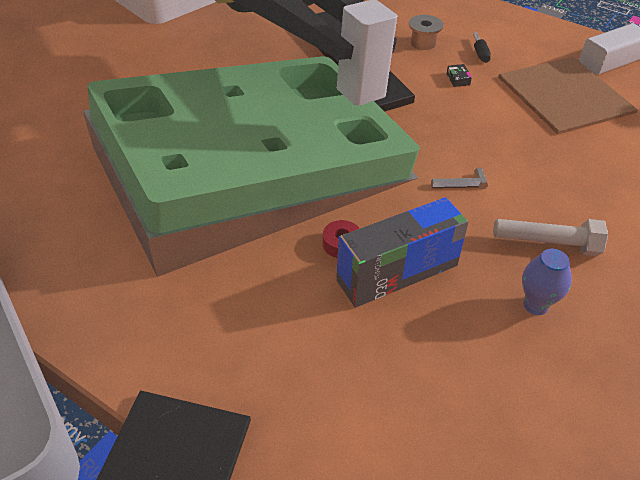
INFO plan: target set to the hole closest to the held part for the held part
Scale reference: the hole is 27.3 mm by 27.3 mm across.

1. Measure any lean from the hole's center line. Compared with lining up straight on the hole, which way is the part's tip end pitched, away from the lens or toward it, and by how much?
Away from the lens, 5°
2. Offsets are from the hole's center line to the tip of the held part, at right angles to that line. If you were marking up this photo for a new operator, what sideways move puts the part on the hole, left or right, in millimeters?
Right, 6 mm
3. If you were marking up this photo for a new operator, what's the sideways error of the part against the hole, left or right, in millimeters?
Left, 6 mm
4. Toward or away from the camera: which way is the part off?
Toward the camera
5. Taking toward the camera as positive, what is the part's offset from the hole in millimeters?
20 mm
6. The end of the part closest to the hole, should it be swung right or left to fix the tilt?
It should be swung left.
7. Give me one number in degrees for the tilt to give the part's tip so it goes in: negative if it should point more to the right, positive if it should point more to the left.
+6°
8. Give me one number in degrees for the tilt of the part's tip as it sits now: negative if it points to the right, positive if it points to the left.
-6°
